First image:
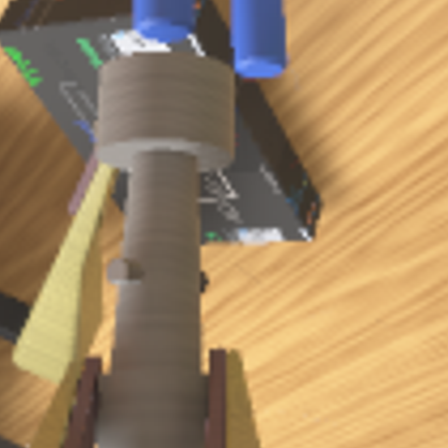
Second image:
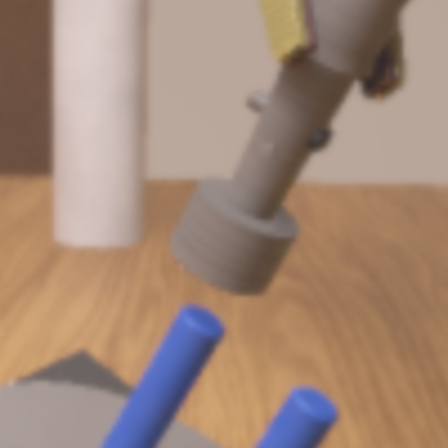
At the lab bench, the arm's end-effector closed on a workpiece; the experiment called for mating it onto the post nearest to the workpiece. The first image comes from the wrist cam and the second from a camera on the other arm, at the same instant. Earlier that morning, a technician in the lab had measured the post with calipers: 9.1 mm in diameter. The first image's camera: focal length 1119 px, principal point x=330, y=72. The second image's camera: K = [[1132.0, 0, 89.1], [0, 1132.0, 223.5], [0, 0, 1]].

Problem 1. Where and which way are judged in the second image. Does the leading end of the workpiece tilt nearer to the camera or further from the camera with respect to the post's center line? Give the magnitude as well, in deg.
2° further
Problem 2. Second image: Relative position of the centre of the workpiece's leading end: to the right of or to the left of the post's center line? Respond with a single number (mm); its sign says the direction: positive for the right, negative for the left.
-2.8
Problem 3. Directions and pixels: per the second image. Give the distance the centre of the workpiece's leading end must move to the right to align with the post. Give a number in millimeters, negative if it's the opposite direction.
2.8
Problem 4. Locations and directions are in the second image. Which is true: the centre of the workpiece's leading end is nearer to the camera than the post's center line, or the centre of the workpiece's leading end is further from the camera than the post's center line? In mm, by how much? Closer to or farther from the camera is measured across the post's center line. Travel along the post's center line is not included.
4.8 mm further
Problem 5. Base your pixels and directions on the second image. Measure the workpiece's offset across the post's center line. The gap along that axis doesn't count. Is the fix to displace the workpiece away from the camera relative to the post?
No
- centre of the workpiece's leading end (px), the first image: x=168, y=72
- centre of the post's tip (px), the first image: x=164, y=33
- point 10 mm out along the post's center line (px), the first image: x=166, y=96
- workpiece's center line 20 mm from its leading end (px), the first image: x=162, y=209
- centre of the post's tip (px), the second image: x=205, y=318
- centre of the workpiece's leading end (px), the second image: x=218, y=265
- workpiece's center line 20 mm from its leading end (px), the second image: x=267, y=170
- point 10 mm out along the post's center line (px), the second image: x=231, y=273
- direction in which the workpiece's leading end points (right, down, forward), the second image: [-0.38, 0.83, 0.41]
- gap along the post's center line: 8.2 mm
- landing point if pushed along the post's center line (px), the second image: x=197, y=301
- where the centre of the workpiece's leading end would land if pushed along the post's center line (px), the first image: x=167, y=20
